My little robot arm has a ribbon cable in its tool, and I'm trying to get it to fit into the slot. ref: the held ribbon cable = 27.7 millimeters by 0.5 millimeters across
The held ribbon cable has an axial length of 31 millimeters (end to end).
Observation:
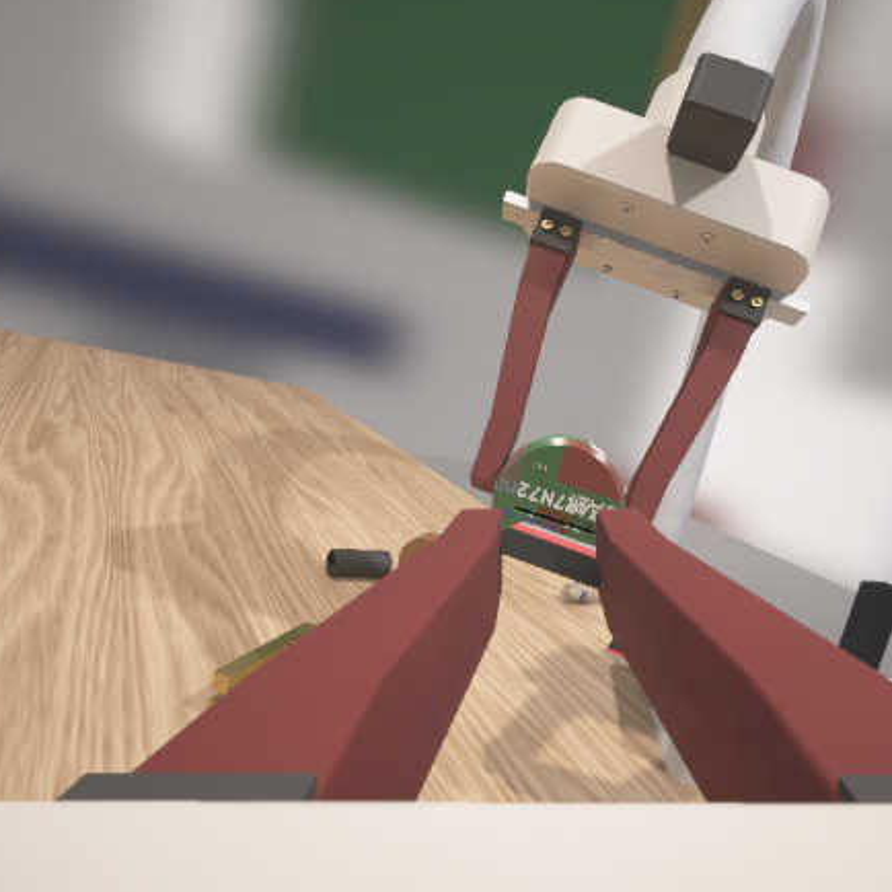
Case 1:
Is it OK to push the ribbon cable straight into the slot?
No. Swing the ribbon cable's rear end 15° right and 5° down in the image, pivoting on its leading end. Turn it 2° clockwise, as seen from its rear end. Move the ribbon cable 6.7 mm left and 9.6 mm down in the image. Then guide it straight in.

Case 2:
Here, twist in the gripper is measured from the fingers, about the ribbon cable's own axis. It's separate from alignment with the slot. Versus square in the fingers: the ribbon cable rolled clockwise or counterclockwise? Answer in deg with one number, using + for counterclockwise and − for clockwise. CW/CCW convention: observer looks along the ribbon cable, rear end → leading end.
-16

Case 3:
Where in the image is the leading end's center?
(572, 539)

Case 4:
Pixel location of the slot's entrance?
(553, 520)

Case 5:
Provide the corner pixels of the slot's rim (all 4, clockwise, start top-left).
(516, 506), (592, 530), (591, 534), (514, 510)

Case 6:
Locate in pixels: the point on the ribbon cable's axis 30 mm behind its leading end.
(535, 563)

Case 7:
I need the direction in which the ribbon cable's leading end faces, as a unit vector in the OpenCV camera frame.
[0.32, -0.03, 0.95]

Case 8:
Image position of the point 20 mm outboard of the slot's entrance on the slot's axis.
(551, 534)

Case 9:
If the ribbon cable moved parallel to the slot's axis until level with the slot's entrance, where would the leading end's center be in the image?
(572, 494)
